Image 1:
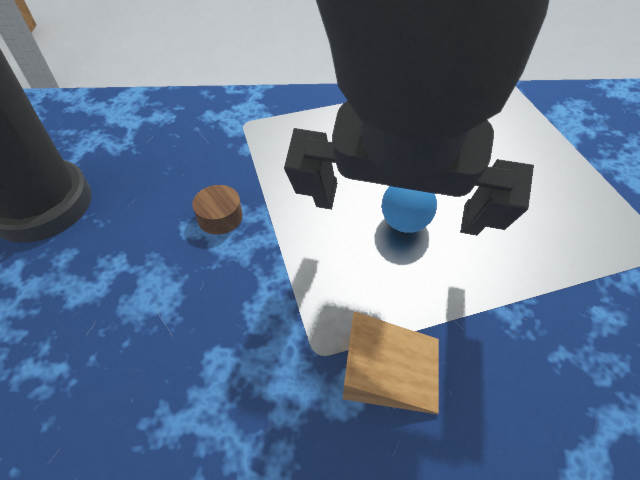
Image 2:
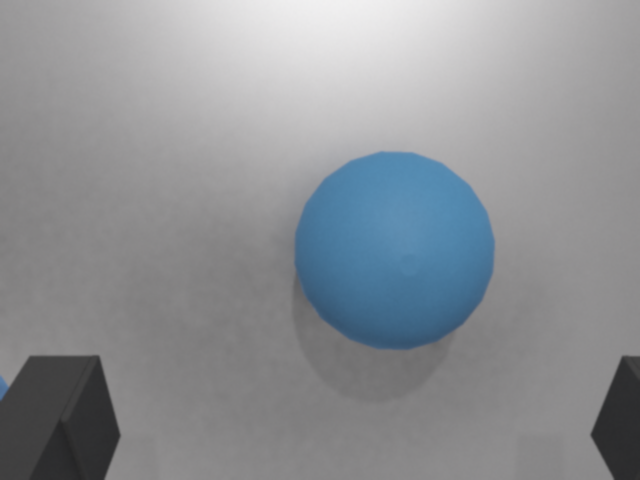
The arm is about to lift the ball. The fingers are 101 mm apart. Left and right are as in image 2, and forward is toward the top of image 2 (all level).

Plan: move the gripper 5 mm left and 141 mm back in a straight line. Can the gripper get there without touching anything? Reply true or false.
true
